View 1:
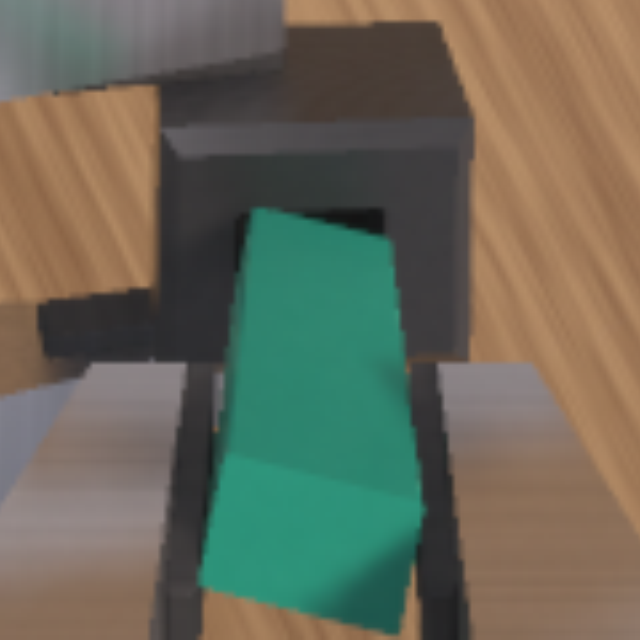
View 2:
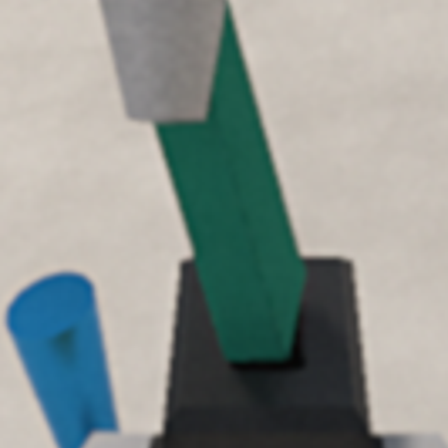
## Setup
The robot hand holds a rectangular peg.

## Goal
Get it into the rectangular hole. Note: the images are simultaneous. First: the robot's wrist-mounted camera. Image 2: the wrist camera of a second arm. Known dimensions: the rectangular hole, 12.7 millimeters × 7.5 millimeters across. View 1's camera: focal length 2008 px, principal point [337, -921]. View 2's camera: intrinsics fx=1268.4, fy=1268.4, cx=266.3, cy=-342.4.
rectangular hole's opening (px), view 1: [311, 257]
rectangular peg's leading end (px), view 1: [312, 267]
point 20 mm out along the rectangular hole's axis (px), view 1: [336, 402]
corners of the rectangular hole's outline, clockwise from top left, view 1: [238, 216], [384, 210], [383, 298], [236, 305]
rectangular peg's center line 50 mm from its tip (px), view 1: [311, 511]
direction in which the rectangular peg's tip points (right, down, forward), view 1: [-0.01, 0.27, 0.96]
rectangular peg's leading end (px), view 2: [266, 313]
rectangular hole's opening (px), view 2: [267, 328]
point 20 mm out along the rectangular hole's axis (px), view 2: [267, 160]
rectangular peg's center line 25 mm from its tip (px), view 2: [209, 121]
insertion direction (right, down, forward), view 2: [0.00, 0.99, 0.16]
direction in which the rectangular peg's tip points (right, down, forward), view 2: [0.24, 0.94, 0.25]
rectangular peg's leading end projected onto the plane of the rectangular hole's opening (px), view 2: [266, 328]
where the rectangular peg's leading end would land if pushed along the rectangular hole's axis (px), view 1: [311, 256]
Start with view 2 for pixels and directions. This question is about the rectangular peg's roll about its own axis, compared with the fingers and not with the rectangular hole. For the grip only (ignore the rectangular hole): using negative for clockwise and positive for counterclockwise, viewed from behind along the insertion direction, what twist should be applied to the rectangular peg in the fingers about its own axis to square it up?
12°
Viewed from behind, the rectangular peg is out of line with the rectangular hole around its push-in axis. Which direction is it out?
Clockwise
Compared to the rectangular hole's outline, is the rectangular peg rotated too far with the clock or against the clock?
with
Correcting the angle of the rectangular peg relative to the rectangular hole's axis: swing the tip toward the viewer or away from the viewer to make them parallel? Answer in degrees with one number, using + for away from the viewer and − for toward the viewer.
-6
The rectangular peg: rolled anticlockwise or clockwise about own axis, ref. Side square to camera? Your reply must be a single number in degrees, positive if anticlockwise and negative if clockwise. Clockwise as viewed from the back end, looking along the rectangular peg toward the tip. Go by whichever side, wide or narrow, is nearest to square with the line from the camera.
-24
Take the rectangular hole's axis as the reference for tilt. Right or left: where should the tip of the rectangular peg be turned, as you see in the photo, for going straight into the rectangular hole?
left
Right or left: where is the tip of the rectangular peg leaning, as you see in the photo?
right
